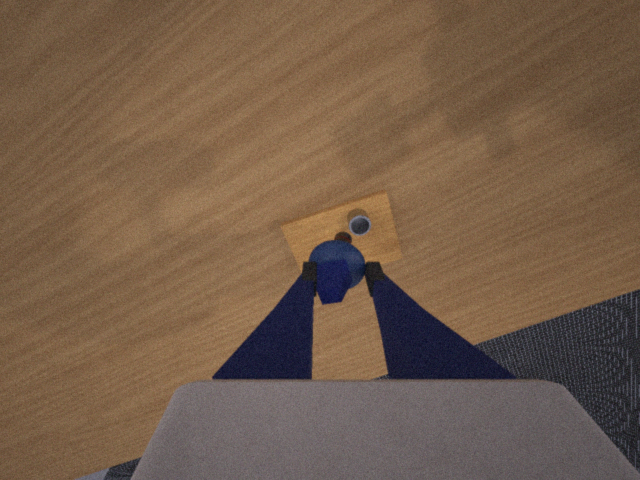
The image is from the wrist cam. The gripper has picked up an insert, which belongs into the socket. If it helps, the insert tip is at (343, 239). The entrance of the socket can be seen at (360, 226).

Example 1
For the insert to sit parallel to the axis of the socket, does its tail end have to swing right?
yes
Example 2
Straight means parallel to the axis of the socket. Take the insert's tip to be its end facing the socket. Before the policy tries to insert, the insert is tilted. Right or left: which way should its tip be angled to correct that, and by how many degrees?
Left, 10 degrees
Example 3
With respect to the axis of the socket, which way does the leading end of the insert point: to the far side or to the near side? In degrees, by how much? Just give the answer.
far side, 3 deg
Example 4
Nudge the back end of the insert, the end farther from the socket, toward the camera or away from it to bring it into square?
Away from it
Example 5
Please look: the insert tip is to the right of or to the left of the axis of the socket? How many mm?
left, 14.2 mm
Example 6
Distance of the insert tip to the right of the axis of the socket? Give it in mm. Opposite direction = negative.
-14.2
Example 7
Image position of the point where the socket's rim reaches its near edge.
(358, 217)
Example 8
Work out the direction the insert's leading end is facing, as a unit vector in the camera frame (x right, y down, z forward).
[0.19, -0.45, 0.87]
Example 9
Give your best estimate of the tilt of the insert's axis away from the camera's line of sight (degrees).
27 deg
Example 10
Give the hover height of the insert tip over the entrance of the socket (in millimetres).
18.6 mm
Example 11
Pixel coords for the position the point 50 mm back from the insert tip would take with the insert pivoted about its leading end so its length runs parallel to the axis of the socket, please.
(350, 281)
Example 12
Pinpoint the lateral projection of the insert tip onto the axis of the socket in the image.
(363, 237)
